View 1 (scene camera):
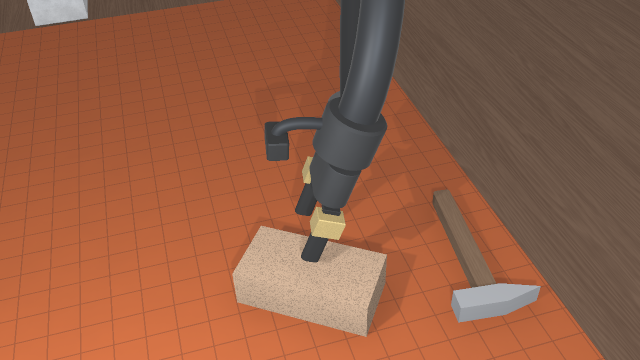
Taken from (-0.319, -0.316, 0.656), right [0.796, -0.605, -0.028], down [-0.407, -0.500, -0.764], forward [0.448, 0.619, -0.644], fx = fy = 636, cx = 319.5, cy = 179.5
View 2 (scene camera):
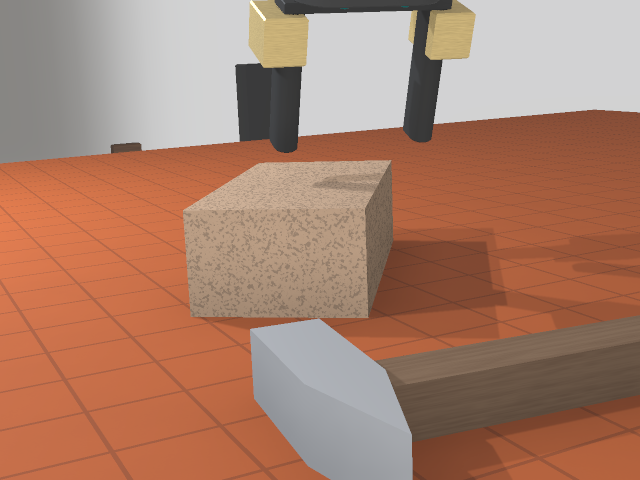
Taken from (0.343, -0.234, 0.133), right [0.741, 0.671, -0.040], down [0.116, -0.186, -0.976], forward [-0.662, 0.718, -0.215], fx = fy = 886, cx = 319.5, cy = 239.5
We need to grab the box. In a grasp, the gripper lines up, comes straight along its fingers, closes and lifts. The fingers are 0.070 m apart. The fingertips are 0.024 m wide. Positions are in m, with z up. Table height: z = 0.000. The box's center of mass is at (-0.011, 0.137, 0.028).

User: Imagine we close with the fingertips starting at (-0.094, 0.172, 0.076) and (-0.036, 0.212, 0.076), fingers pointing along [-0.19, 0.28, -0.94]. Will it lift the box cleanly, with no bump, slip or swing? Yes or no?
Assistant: No
